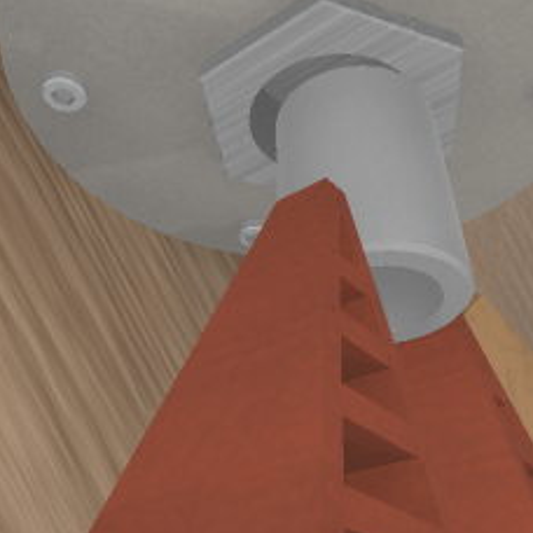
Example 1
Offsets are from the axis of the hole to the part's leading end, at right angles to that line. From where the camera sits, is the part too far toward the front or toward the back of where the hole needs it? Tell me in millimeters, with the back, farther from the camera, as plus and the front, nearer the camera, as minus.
+0.8 mm
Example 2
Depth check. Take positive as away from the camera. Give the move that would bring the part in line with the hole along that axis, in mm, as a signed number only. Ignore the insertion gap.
-0.8
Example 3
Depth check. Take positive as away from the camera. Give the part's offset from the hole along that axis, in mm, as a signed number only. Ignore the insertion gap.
+0.8
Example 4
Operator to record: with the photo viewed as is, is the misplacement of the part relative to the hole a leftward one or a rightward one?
Rightward
